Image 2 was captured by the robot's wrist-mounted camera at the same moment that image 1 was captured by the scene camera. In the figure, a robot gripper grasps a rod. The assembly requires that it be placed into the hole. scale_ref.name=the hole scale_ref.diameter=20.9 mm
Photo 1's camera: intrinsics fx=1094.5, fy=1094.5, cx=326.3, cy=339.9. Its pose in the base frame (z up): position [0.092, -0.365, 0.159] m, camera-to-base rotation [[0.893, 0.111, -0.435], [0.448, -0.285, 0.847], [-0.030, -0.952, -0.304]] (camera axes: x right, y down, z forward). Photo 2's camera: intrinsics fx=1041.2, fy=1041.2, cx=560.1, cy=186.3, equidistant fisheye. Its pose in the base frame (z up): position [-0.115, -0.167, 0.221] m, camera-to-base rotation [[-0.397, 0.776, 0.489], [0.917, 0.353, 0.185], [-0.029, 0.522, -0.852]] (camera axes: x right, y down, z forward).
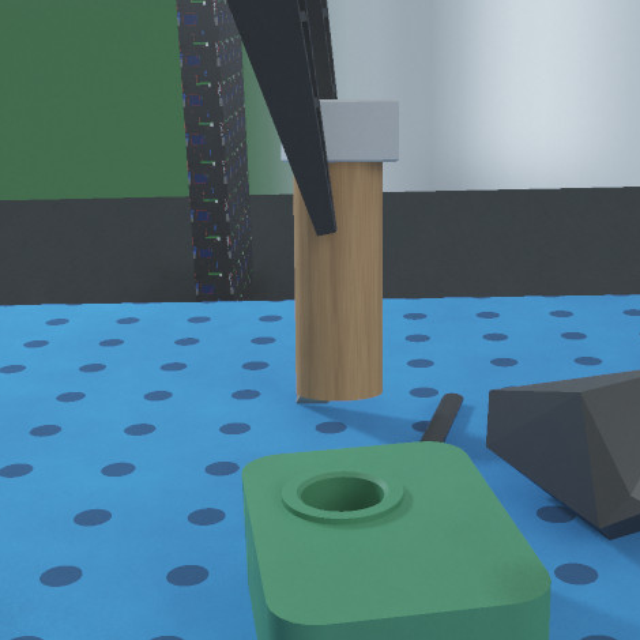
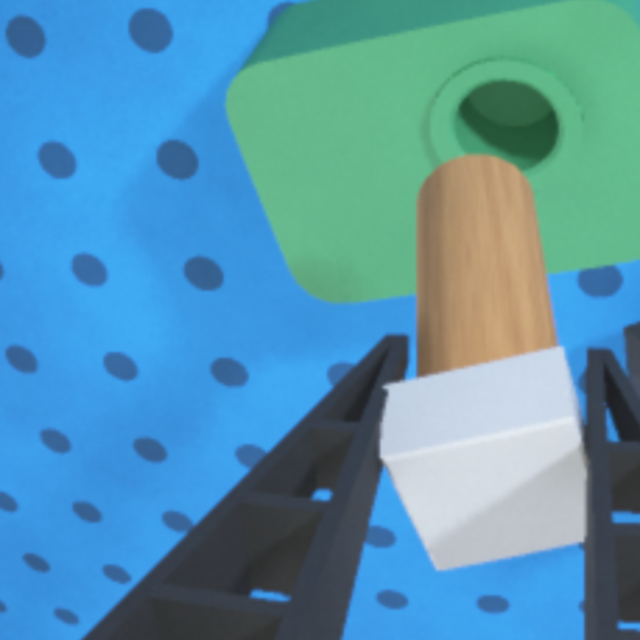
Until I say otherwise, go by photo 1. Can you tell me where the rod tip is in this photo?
(339, 391)
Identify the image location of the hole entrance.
(342, 490)
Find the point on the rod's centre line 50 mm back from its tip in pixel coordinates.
(338, 179)
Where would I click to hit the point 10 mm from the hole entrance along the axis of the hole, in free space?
(341, 453)
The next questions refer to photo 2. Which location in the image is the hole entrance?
(505, 130)
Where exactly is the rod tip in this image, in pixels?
(475, 205)
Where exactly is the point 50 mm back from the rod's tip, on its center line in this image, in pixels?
(492, 405)
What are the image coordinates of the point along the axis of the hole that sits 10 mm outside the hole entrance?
(502, 155)
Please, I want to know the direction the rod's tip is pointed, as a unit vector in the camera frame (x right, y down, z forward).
[-0.11, -0.53, 0.84]
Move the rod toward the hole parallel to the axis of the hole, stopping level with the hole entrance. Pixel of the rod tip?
(489, 130)
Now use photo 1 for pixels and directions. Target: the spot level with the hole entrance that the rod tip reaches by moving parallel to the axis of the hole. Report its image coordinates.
(342, 496)
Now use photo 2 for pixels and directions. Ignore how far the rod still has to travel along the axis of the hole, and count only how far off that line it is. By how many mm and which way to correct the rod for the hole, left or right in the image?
3.2 mm right
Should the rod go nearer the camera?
Yes
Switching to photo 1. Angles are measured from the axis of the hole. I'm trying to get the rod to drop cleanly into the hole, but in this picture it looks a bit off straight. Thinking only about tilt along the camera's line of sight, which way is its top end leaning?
Away from the camera
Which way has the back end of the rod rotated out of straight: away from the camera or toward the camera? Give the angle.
Away from the camera, 8°
